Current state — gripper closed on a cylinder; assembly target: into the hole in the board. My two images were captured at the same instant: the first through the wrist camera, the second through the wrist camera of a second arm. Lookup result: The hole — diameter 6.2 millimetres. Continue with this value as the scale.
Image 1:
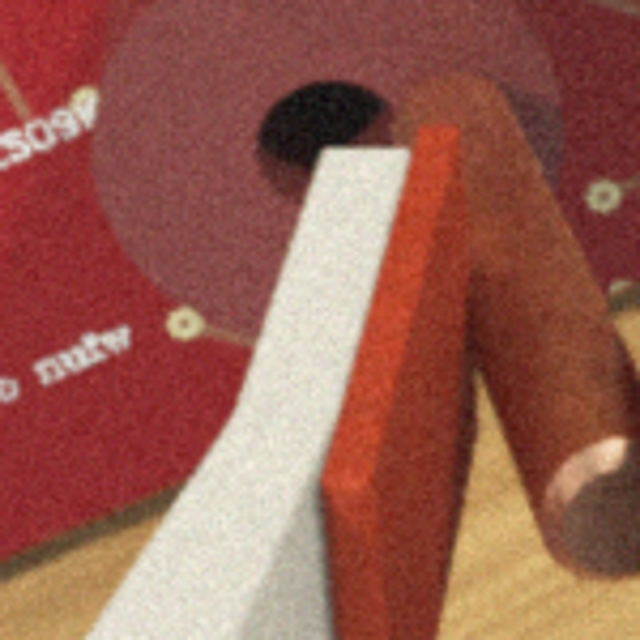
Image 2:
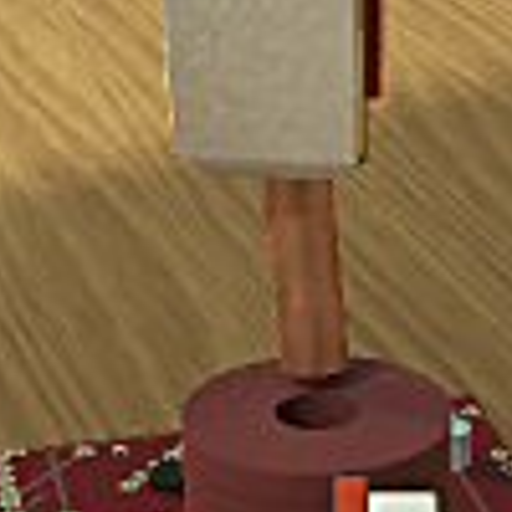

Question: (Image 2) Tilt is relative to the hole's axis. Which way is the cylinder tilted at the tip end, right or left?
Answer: Right

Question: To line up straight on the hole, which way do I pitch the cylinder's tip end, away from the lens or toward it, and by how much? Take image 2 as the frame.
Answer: Away from the lens, 7°

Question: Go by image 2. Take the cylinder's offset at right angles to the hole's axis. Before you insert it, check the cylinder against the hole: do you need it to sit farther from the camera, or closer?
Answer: Closer

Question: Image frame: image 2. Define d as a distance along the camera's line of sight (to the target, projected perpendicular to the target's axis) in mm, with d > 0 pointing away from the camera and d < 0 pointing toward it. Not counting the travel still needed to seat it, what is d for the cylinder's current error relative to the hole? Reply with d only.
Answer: 5.1

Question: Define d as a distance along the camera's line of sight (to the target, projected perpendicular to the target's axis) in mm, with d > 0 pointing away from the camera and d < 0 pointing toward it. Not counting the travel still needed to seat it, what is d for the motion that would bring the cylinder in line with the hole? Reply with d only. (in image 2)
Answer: -5.1
